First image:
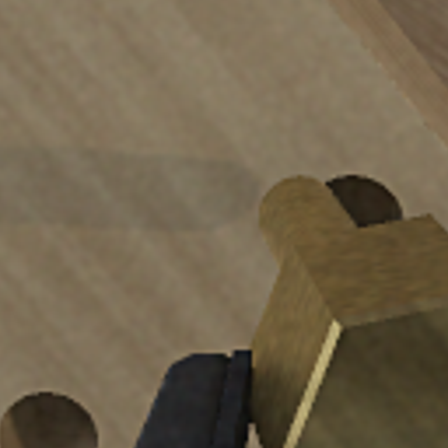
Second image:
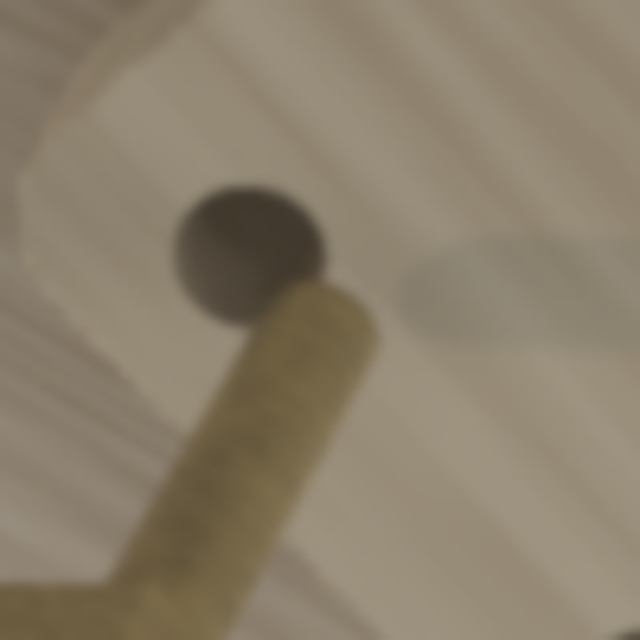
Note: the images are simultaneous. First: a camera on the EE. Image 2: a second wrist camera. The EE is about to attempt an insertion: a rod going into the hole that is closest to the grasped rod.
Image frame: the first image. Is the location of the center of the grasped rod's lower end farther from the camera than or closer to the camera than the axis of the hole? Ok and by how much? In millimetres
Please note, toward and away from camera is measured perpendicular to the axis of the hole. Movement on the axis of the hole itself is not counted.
Closer, 2.5 mm
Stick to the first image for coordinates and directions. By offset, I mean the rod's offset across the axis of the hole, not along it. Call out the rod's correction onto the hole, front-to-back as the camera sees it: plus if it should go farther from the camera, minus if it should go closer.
+2.5 mm
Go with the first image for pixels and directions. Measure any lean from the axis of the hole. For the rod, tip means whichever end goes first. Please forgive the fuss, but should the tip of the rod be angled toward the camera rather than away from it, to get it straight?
Yes
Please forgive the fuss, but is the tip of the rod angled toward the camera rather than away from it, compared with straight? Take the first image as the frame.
No
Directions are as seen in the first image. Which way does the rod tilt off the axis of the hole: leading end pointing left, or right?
Left
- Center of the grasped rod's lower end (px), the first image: (298,215)
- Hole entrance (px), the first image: (352,223)
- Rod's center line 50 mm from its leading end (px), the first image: (415,408)
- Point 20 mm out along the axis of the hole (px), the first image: (344,318)
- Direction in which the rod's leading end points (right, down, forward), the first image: [-0.22, -0.06, 0.97]
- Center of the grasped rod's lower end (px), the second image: (321,331)
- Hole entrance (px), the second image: (249,257)
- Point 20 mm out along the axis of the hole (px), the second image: (207,388)
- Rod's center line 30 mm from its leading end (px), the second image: (159,622)
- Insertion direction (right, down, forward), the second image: [0.03, -0.55, 0.84]
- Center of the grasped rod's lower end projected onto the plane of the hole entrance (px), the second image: (329,299)
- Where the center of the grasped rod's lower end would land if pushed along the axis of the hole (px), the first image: (302,194)
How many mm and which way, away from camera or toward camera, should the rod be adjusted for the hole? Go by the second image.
1.3 mm toward the camera.
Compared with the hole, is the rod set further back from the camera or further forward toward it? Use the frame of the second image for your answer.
Further back
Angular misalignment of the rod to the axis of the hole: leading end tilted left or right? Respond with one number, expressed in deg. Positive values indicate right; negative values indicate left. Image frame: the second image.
+9
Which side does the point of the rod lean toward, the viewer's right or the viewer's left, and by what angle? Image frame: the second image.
The viewer's right, 9°
